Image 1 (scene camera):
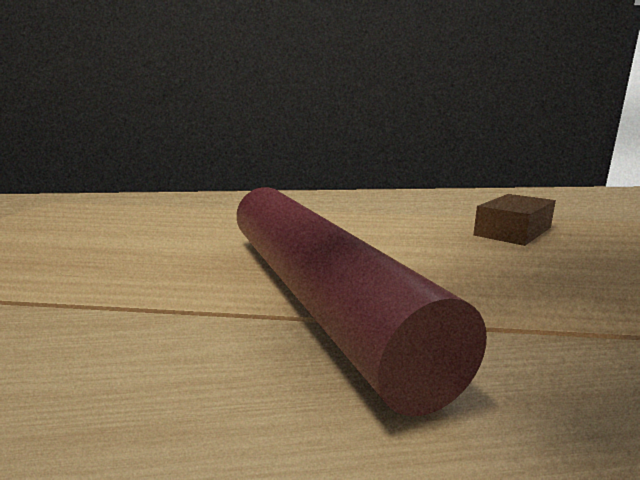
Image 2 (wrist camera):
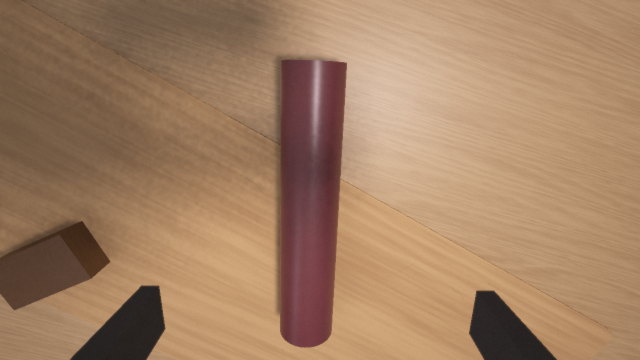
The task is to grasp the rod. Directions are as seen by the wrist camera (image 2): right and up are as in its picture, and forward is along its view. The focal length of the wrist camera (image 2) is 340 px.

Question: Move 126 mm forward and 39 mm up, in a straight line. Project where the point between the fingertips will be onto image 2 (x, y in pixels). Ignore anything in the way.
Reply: [319, 167]

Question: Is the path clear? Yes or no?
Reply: Yes

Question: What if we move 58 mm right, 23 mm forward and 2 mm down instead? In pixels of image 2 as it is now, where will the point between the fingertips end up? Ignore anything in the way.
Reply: [507, 287]

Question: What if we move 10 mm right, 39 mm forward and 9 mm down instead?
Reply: [346, 292]

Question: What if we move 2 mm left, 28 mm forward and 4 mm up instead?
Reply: [313, 265]

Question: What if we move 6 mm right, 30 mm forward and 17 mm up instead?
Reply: [338, 221]

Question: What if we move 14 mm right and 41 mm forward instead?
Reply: [358, 266]

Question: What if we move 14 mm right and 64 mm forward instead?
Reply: [350, 252]

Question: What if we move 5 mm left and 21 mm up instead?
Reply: [296, 220]
